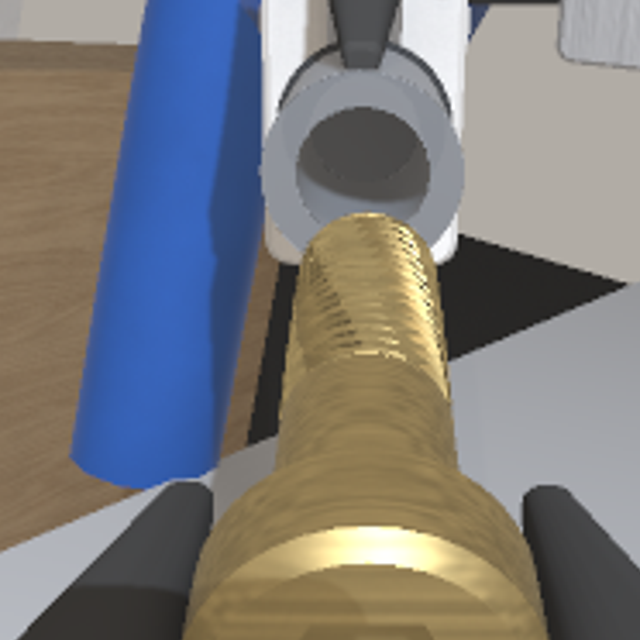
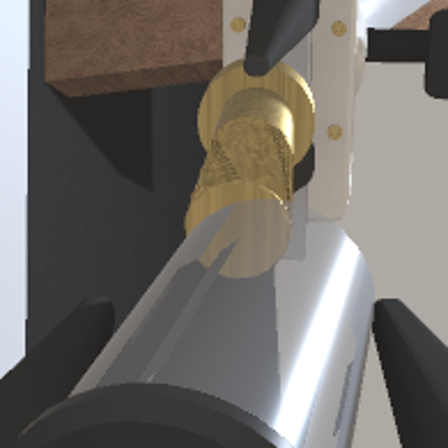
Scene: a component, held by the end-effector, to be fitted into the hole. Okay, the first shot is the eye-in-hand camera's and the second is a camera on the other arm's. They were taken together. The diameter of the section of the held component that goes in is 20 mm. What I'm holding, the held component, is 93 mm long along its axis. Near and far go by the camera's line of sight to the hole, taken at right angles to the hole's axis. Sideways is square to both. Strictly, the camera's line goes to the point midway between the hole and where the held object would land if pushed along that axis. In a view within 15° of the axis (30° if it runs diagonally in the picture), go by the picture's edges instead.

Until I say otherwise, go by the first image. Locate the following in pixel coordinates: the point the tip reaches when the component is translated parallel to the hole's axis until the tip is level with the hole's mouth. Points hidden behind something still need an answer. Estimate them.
(367, 239)
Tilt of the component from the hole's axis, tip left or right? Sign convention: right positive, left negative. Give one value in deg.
0
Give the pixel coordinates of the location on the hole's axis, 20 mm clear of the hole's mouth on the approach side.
(362, 195)
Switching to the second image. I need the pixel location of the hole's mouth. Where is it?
(271, 297)
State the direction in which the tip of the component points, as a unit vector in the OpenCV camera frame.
[-0.01, 0.28, -0.96]
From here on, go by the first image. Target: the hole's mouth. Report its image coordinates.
(362, 173)
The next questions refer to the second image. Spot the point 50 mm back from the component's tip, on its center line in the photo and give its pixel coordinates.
(251, 153)
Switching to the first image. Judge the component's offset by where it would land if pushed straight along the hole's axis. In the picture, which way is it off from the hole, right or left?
right
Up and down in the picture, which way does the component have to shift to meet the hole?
Up
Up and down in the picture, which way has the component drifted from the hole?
Down
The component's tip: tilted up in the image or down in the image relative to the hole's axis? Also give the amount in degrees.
Up, 9 degrees
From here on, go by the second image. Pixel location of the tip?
(237, 231)
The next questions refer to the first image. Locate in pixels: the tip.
(367, 274)
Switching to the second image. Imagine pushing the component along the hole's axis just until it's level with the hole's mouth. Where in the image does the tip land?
(205, 285)
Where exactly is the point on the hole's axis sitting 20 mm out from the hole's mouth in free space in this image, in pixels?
(291, 249)
